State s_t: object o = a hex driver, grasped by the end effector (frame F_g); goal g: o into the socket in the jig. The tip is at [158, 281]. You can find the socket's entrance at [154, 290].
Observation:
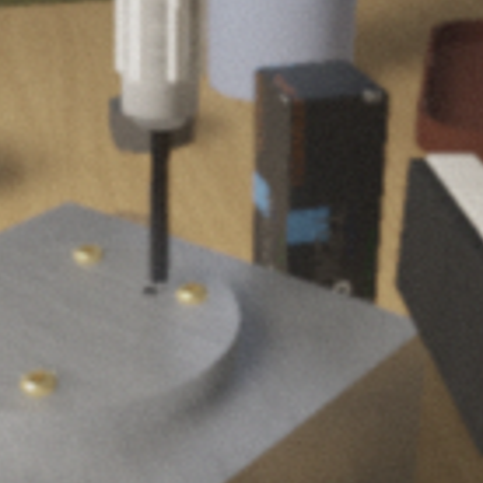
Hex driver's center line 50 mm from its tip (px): [161, 29]
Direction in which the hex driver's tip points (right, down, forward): [0.01, 0.91, 0.41]
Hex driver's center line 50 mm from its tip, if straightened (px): [151, 31]
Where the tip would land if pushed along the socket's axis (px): [159, 287]
